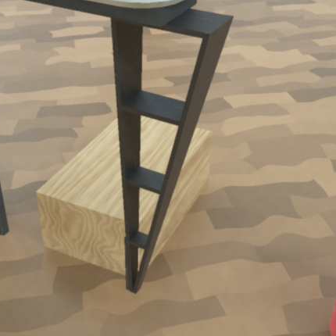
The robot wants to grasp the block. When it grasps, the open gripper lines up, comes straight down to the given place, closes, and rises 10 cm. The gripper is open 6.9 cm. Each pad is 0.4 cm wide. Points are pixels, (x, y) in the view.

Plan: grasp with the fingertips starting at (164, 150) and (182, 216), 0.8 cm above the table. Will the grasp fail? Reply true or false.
true
